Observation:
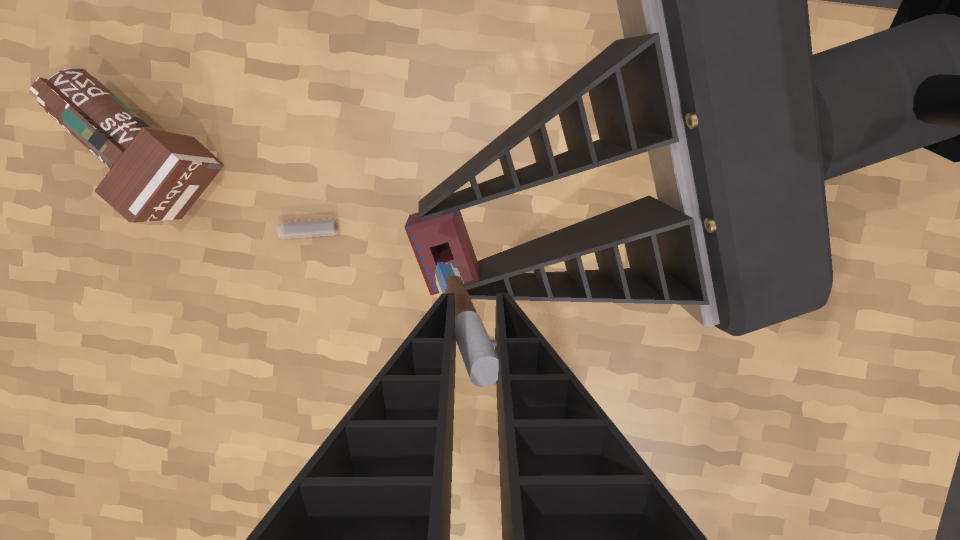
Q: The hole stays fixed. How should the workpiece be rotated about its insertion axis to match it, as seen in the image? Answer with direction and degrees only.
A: counterclockwise 30 degrees
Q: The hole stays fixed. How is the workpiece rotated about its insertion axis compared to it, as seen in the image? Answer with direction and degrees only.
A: clockwise 30 degrees
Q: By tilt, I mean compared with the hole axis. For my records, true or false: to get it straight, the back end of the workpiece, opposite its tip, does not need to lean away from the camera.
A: True
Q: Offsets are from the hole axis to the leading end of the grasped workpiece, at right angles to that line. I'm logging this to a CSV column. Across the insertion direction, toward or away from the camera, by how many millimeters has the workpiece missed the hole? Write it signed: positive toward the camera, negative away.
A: -1.1
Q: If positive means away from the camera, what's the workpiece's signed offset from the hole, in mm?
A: +1.1 mm
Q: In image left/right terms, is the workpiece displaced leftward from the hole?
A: No
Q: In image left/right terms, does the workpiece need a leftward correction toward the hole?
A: Yes
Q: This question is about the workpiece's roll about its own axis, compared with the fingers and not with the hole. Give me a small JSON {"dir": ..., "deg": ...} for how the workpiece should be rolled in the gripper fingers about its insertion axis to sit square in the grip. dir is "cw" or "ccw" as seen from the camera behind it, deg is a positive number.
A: {"dir": "ccw", "deg": 13}
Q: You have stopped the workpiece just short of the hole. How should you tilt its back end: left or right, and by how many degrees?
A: Left, 14°
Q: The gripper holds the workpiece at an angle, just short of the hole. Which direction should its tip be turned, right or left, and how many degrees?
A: Right, 14 degrees
